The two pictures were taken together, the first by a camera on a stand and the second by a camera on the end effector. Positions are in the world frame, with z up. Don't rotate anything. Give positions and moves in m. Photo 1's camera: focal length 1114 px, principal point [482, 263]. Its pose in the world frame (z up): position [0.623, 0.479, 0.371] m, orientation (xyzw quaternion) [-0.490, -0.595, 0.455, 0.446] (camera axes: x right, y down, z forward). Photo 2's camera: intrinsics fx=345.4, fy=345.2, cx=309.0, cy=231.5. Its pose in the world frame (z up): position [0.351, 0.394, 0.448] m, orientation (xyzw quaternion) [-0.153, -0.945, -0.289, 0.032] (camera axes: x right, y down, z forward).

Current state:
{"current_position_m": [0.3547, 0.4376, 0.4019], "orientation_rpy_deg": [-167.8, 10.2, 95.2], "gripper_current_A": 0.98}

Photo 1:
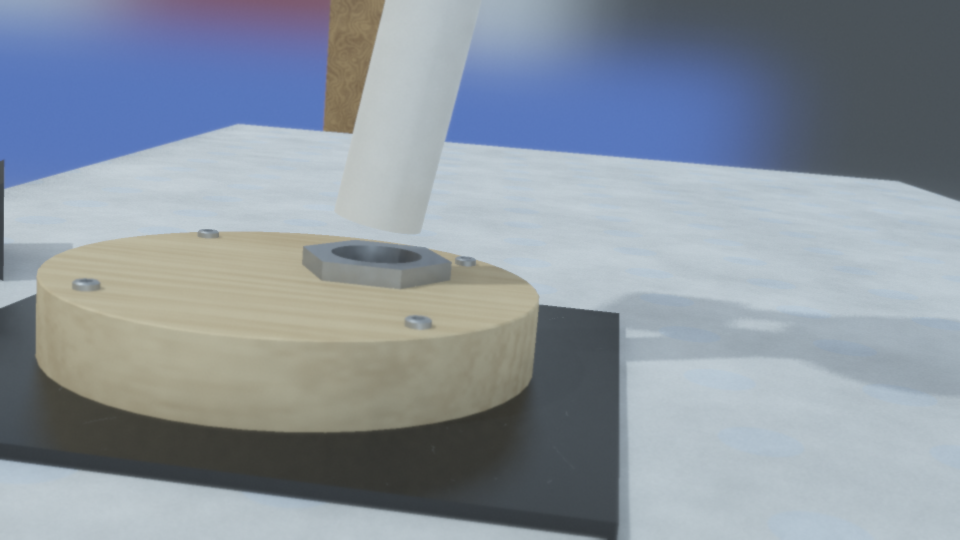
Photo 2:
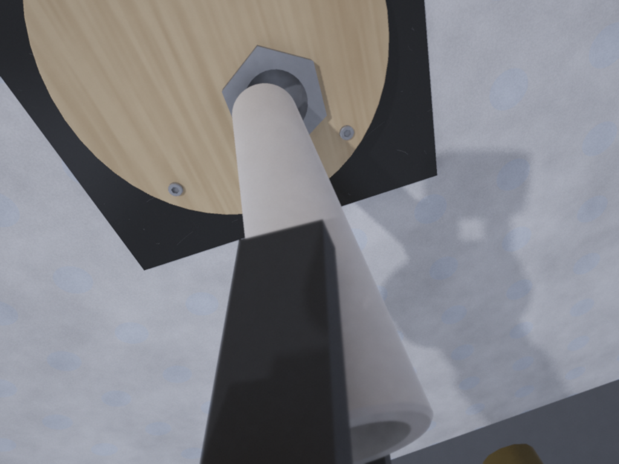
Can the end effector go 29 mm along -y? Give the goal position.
[0.3547, 0.4086, 0.4019]
